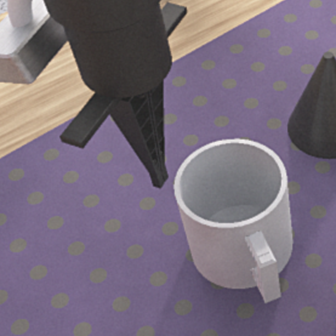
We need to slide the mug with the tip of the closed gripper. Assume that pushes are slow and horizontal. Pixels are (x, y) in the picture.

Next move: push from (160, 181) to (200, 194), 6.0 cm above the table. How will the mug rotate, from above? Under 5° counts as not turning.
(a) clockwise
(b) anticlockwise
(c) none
c
